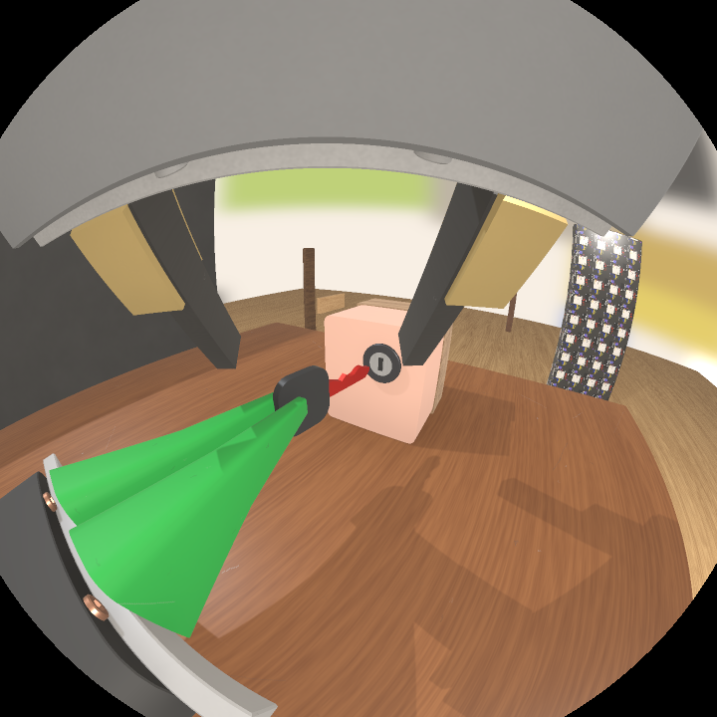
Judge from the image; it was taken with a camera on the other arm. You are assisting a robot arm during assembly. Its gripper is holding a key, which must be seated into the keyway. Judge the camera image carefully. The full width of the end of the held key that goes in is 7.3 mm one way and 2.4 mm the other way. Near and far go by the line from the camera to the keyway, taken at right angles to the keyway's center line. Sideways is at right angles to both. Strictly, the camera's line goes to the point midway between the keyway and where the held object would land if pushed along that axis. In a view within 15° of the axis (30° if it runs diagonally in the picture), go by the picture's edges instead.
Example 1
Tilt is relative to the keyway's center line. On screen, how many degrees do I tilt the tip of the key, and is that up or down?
6°, up
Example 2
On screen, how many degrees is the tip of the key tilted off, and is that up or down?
6°, down
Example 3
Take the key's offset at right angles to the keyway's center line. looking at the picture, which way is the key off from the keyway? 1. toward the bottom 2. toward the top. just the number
2
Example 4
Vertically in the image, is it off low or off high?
High
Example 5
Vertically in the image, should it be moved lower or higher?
Lower
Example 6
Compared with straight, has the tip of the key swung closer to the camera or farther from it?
closer
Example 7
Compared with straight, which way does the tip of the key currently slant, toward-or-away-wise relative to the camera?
Toward the camera
